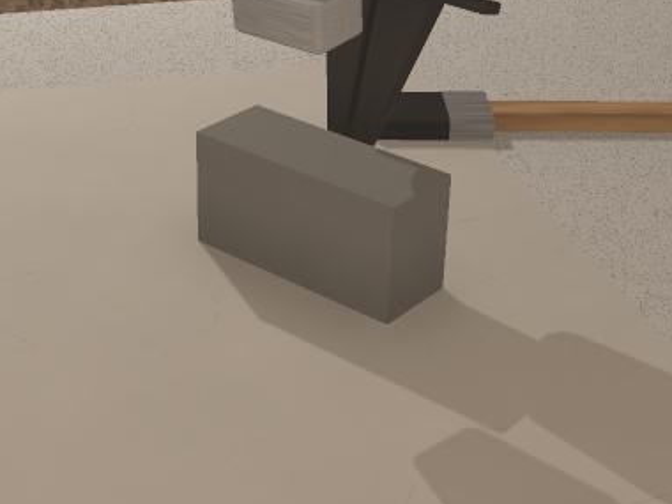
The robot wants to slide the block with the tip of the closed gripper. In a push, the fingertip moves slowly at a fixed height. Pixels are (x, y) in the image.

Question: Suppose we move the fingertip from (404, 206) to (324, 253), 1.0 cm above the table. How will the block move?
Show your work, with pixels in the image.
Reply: In the image, it goes mostly left.
The center of mass is at (318, 209). Projected to the push's height, it's at (317, 245).
The push's line passes below the center of mass.
Pushing left, below the center of mass, turns it clockwise.
Answer: It slides, and turns clockwise by about 15° (seen from above).
